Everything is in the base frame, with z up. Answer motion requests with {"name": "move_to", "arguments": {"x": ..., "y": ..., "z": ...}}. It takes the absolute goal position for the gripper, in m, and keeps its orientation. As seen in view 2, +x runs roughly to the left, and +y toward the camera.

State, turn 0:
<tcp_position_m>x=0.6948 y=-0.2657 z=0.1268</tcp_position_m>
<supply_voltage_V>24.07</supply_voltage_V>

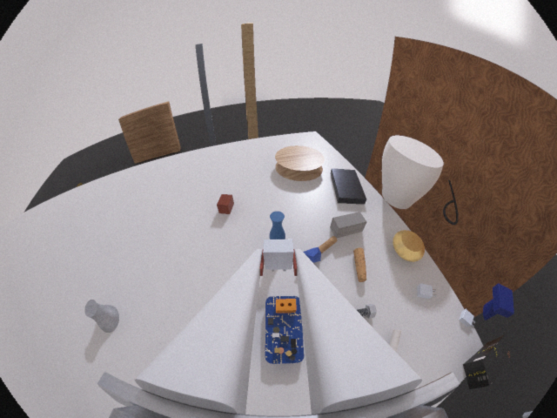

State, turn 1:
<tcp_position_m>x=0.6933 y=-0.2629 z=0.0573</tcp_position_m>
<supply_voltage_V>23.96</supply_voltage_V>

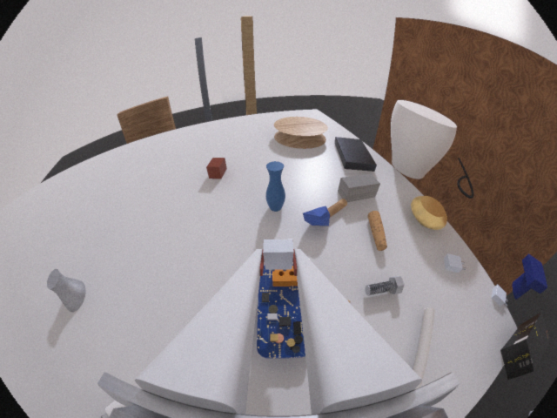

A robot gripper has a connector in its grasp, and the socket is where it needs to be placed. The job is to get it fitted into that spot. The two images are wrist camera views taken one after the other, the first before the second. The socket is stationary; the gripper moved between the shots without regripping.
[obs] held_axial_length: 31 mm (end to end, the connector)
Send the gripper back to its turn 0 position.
{"name": "move_to", "arguments": {"x": 0.6948, "y": -0.2657, "z": 0.1268}}
